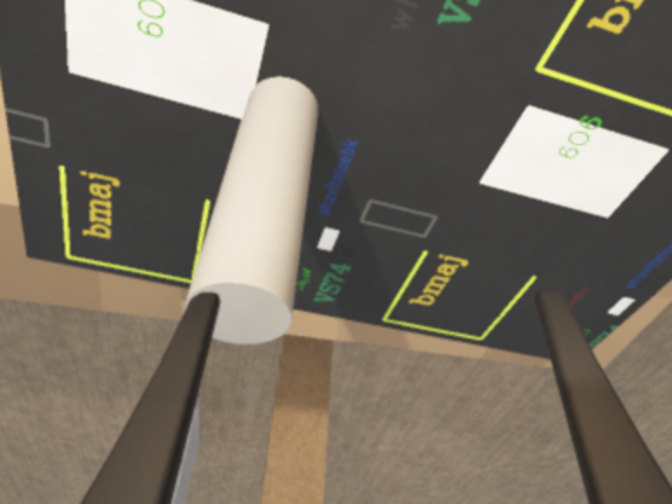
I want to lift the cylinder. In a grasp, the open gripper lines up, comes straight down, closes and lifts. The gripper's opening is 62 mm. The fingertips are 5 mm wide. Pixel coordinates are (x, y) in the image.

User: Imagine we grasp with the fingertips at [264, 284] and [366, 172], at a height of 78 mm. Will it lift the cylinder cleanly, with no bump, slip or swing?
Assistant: No
